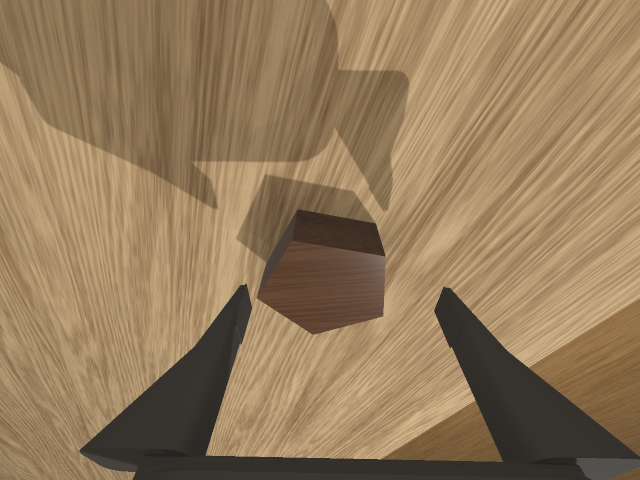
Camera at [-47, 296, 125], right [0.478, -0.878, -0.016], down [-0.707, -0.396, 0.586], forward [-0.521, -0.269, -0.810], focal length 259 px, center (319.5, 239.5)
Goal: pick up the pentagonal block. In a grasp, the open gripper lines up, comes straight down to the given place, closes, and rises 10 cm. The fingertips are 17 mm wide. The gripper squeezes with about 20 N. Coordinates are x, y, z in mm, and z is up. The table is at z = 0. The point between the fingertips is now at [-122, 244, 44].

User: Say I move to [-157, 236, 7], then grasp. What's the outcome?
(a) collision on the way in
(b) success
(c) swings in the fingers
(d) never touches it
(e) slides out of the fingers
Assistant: b
